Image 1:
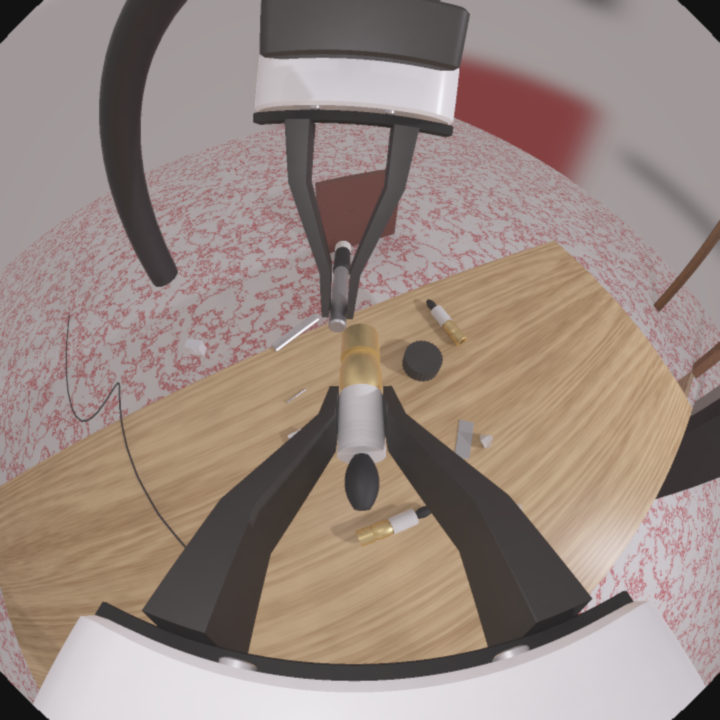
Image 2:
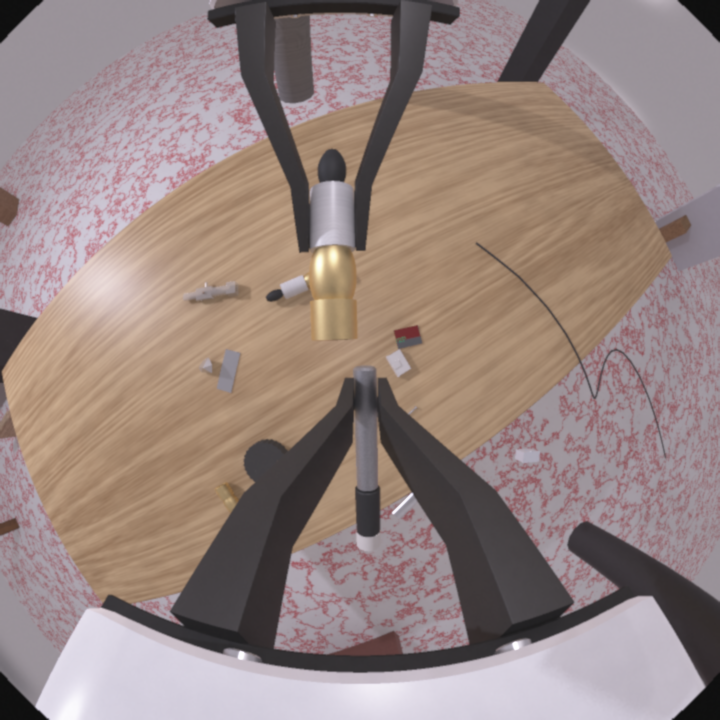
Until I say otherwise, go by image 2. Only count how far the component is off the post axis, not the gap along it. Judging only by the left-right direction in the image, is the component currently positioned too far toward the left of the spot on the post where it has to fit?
Yes
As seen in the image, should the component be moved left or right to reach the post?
Right
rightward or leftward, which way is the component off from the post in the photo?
leftward
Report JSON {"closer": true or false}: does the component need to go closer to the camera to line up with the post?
{"closer": false}
